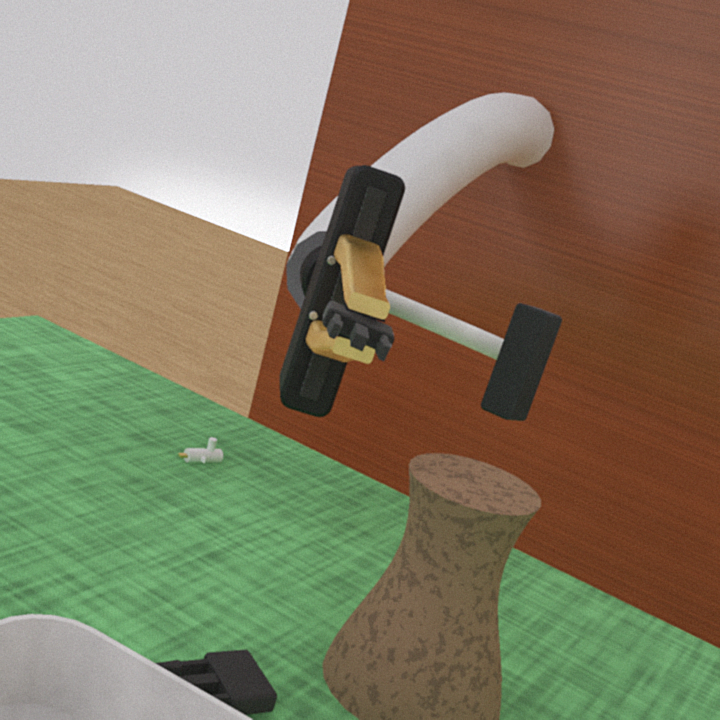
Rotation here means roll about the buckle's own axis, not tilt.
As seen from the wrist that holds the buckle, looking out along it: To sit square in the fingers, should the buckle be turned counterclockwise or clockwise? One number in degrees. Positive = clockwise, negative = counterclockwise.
6
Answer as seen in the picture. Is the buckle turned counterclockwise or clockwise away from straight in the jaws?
clockwise
